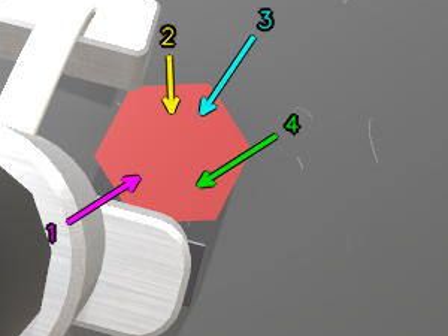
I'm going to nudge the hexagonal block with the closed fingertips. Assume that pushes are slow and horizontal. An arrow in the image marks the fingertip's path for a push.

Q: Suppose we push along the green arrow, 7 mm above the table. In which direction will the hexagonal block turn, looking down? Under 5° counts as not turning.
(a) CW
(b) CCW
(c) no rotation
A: a
